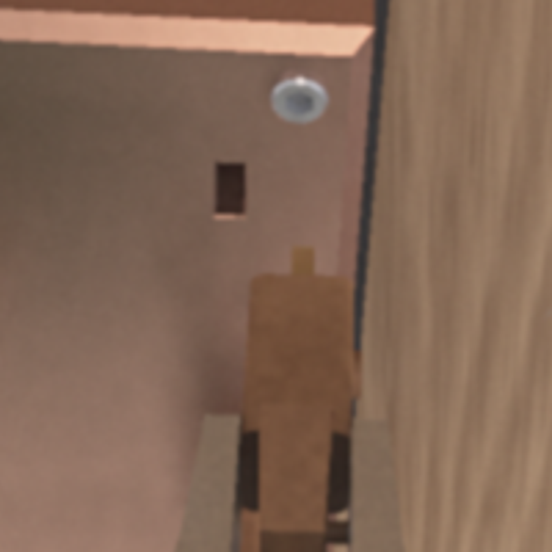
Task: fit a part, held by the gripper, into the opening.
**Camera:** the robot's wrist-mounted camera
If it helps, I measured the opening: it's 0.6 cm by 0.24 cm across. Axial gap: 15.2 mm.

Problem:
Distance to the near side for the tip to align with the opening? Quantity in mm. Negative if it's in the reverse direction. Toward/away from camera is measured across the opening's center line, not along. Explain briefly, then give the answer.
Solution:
Tip at [303, 269], opening at [230, 190]
Gap along the axis ≈ 15.2 mm
Pushed straight in, it lands at [308, 133]
Its miss has a component of 61.6 px to the near side
Scale that way ≈ 9.14 px/mm
Offset = 61.6 / 9.14 = 6.7 mm
Answer: -6.7
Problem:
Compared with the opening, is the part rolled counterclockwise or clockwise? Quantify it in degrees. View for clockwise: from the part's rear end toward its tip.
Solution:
1° counterclockwise
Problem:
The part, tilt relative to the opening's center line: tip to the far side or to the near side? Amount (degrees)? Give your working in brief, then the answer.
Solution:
If it were straight, the part would be seen about 45° from end-on
It's seen about 45° from end-on
Its rear end leans 45 - 45 = 0°
Answer: 0°
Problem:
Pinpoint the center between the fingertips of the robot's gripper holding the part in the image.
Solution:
[296, 463]
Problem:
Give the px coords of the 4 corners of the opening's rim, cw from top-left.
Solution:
[215, 163], [245, 164], [244, 217], [215, 216]
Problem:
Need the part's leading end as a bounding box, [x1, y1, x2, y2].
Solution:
[291, 244, 315, 294]
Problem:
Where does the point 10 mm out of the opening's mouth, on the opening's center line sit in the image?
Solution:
[223, 277]
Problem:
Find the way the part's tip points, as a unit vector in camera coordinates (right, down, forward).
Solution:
[0.02, -0.70, 0.72]
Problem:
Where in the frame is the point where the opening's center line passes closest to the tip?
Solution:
[219, 326]
